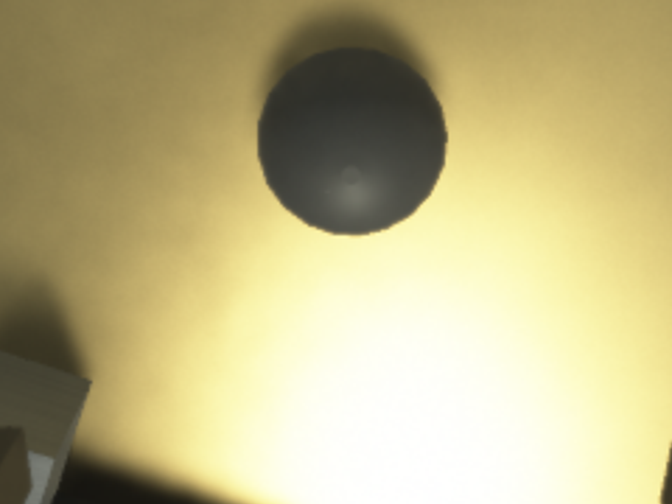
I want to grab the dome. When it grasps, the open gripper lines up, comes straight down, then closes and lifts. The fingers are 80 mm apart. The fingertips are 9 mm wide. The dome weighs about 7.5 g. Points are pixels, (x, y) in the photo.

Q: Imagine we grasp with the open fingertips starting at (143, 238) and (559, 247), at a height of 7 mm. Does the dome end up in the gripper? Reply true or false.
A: false
